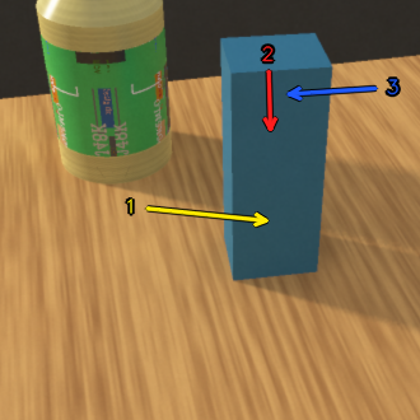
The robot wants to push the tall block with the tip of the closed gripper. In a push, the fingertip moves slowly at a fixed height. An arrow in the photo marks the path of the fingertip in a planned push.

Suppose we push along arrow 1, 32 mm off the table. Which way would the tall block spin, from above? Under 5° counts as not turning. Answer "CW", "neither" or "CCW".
CCW
